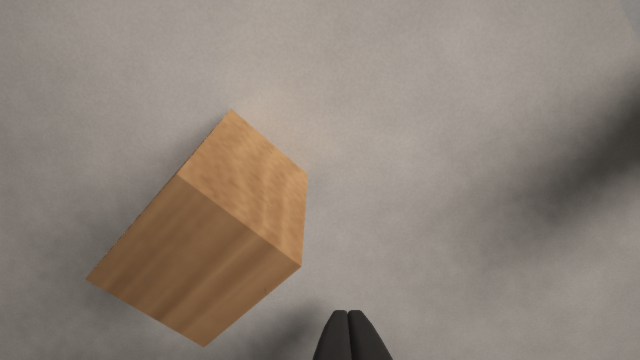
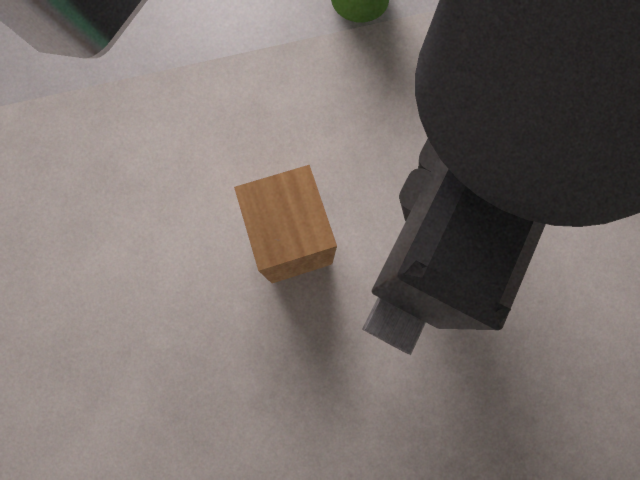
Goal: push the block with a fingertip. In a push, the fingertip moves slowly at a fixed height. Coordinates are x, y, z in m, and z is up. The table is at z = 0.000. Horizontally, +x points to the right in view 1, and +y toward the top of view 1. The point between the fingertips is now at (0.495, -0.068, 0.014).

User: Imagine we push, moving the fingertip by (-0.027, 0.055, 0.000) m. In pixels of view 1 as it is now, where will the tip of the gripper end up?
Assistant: (261, 194)

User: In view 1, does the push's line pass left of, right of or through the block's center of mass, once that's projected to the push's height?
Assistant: Right of it

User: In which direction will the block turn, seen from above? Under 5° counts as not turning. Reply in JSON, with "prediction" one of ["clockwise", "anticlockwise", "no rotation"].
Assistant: {"prediction": "anticlockwise"}
